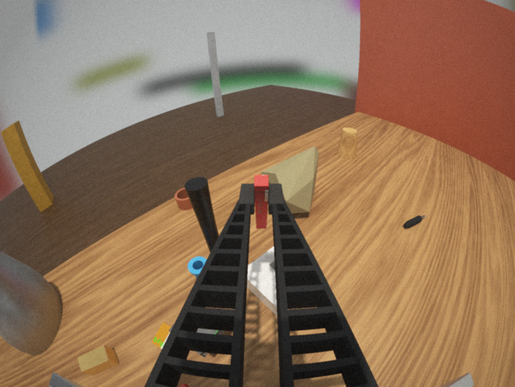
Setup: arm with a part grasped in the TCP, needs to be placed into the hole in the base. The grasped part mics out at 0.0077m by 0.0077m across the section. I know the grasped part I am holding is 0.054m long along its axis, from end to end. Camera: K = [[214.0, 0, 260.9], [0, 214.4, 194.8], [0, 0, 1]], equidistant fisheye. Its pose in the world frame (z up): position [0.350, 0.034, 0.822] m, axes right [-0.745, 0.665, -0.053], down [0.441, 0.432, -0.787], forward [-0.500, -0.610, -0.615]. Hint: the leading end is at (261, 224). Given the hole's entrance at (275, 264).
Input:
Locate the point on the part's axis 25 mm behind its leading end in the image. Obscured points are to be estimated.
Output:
(261, 207)

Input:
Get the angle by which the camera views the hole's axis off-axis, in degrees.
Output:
33

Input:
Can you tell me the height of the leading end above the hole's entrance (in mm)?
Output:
53.3

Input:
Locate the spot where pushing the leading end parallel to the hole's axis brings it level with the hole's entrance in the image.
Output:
(264, 263)

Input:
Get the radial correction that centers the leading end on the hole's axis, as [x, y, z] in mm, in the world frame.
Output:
[-6.0, 8.3, 0.0]

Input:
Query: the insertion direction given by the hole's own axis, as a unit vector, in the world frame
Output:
[0.00, 0.00, -1.00]

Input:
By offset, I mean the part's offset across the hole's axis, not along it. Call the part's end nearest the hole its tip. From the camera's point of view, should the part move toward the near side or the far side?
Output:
Toward the near side.

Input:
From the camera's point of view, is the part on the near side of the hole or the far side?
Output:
The far side.

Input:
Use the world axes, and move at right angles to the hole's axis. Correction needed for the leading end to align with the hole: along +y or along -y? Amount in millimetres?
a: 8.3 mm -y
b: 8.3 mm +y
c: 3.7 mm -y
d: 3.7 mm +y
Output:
b

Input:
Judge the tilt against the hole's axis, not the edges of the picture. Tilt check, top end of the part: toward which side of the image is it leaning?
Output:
Right

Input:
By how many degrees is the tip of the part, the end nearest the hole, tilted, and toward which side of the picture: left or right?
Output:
3° to the left

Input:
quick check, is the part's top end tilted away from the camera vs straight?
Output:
no

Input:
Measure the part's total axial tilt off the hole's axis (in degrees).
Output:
19
